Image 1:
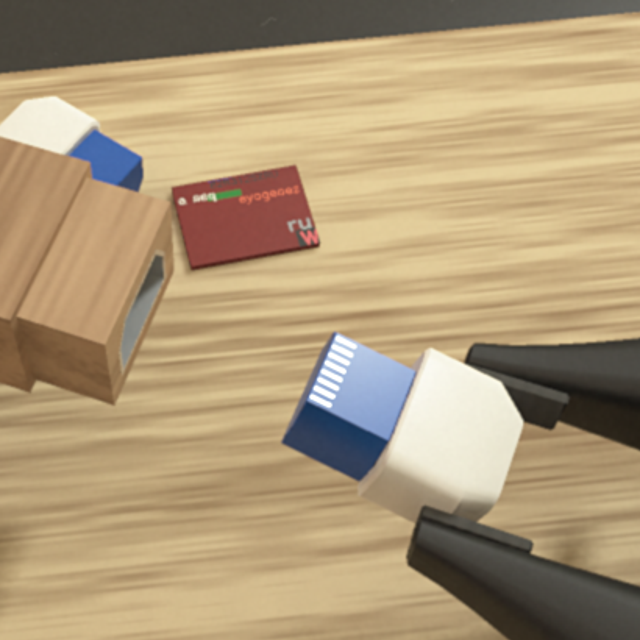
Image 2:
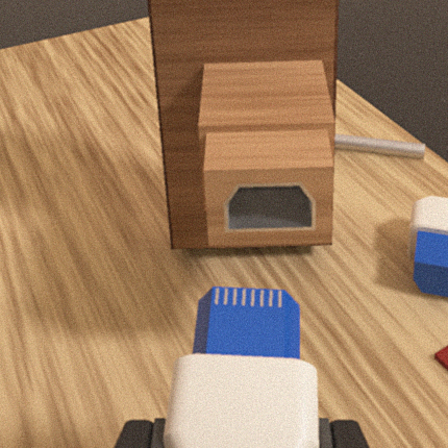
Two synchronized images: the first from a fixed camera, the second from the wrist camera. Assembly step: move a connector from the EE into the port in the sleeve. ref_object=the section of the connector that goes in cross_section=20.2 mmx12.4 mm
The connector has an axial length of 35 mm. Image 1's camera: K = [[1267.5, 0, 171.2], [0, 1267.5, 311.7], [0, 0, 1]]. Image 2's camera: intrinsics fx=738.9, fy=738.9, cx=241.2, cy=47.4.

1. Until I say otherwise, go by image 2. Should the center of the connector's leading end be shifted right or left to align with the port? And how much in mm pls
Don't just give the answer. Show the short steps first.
Tip at (248, 305), port at (269, 207)
Gap along the axis ≈ 33.0 mm
Pushed straight in, it lands at (247, 201)
Its miss has a component of 21.7 px left
Scale that way ≈ 4.15 px/mm
Offset = 21.7 / 4.15 = 5.2 mm
Answer: 5.2 mm right

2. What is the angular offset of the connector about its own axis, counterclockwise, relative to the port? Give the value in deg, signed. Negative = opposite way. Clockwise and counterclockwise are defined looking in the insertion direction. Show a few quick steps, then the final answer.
Across its tip, its midline runs from (198, 303) to (299, 307)
Matched to the port, that would run from (198, 303) to (299, 306)
So it's rolled about 2° clockwise
Answer: -2

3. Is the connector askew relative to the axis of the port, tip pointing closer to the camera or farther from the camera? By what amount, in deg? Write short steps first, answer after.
If it were straight, the connector would be seen about 45° from end-on
It's seen about 58° from end-on
Its back end leans 58 - 45 = 13° farther from the camera, so its tip points closer to the camera
Answer: 13° closer

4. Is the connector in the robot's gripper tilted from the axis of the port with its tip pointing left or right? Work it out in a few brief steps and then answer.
Tip at (248, 305)
20 mm back along its center line: (243, 404)
If it were straight, that would be at (249, 390)
The difference has a component of 7.2 px left
At about 5.63 px/mm, that's 7.2 / 5.63 = 1.3 mm
Its back end leans asin(1.3 / 20) = 4° that way, so its tip points right
Answer: Right

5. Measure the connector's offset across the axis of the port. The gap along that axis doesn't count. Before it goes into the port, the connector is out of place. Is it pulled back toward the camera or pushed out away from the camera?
Pulled back

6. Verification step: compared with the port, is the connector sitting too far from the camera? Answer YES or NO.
NO
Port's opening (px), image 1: (142, 305)
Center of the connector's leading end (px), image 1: (311, 380)
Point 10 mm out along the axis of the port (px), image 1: (194, 321)
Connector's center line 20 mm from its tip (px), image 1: (417, 433)
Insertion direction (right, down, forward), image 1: [-0.93, -0.29, 0.20]
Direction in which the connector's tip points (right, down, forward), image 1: [-0.90, -0.44, 0.05]
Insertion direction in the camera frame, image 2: [0.00, -0.44, 0.90]
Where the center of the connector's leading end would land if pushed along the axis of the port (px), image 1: (130, 323)

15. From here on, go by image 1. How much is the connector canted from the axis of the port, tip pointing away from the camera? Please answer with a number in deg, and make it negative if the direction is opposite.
-9

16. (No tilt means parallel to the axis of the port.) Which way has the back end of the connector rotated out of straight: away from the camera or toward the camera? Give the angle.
Away from the camera, 9°
